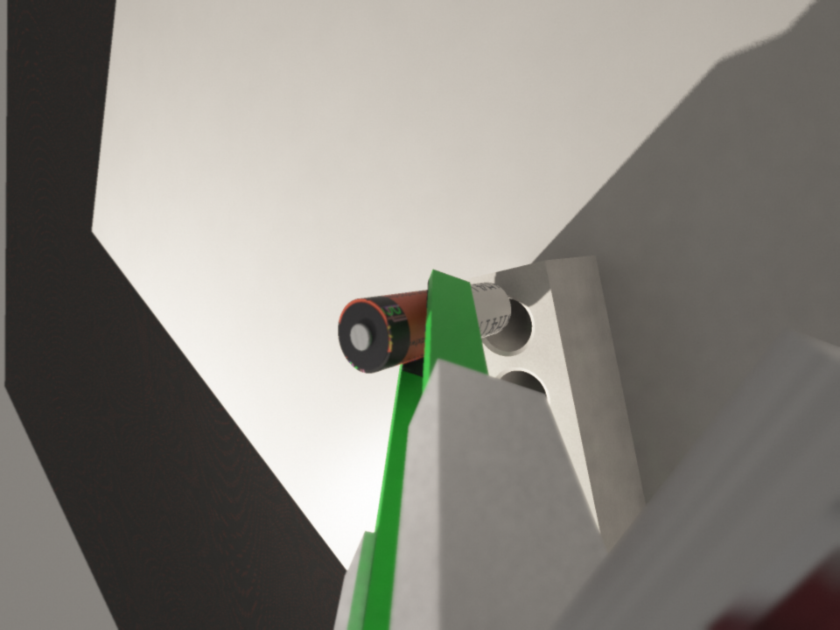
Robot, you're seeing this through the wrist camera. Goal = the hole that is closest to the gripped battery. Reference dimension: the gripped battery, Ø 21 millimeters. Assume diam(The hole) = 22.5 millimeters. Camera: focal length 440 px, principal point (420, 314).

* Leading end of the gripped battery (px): (487, 308)
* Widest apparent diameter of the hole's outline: 55 px
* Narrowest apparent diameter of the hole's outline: 49 px
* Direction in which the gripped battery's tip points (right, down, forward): [0.61, -0.12, 0.78]
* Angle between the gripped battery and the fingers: 38°
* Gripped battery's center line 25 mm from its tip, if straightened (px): (454, 317)
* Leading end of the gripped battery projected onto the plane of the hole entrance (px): (496, 306)
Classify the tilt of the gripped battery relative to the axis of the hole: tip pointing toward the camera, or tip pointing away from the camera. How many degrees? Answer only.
1° toward
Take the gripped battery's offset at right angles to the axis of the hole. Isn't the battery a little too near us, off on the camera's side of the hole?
No
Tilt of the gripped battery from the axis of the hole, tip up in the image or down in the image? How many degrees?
1° down
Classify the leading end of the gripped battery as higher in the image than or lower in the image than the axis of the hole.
Higher
